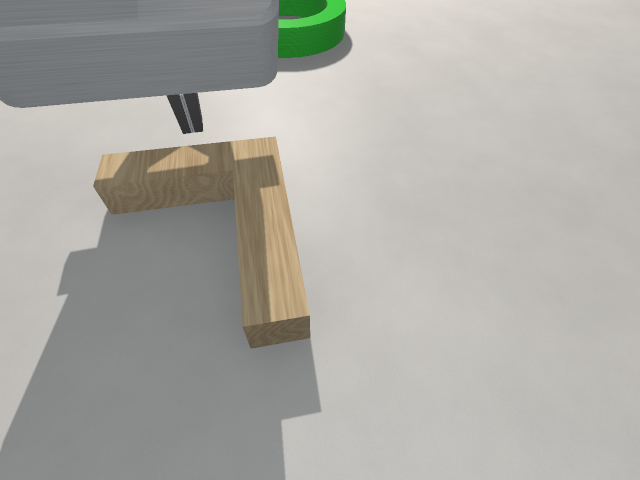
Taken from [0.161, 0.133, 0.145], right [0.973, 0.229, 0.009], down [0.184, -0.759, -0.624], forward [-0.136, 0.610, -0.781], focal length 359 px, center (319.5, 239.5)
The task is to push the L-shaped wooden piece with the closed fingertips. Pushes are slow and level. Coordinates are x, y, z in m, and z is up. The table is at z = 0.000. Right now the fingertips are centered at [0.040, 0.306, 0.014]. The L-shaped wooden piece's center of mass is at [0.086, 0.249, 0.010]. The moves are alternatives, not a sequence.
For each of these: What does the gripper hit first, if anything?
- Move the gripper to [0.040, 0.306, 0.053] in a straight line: Nothing
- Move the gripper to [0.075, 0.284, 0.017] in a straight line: The L-shaped wooden piece
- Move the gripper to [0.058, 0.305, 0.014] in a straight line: Nothing
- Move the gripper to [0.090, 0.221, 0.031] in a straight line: The L-shaped wooden piece
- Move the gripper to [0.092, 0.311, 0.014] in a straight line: Nothing
